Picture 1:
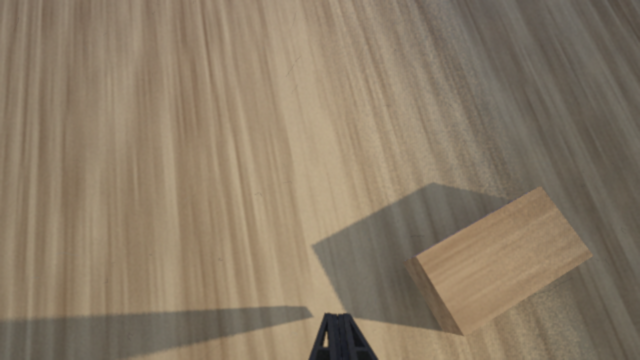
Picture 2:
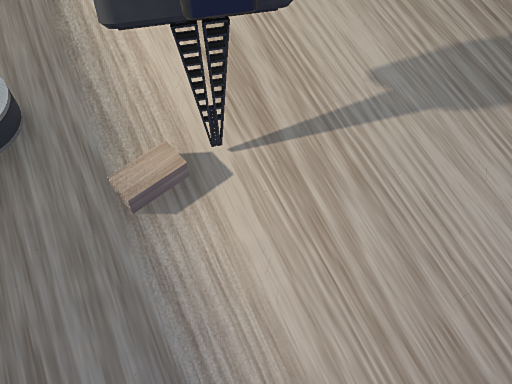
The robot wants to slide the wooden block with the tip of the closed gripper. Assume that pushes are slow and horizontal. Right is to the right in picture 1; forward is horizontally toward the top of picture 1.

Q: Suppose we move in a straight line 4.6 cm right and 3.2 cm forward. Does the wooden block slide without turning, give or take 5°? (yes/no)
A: no
